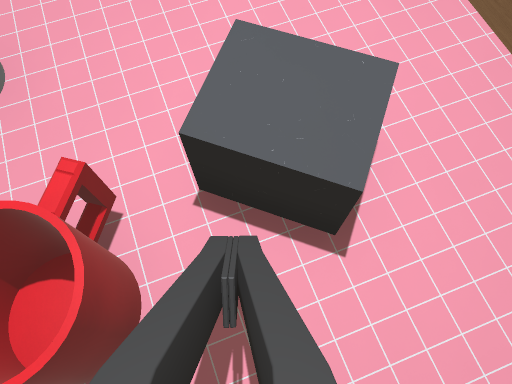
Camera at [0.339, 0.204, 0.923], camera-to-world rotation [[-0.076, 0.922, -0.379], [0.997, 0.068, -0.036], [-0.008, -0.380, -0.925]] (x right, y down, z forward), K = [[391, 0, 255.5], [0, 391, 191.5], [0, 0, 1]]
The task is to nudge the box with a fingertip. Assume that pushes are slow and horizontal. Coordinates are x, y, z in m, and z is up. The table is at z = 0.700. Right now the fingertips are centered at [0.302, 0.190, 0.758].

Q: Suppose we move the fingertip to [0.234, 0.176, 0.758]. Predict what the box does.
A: It slides, and turns clockwise by about 25° (seen from above).

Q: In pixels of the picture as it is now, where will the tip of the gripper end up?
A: [218, 119]

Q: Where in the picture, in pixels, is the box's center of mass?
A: [288, 133]

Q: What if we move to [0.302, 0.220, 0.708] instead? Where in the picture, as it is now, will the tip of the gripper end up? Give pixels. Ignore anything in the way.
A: [293, 281]

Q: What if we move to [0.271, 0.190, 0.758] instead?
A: [240, 188]

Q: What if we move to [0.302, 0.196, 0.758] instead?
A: [247, 257]

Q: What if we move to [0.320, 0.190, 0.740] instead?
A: [232, 304]
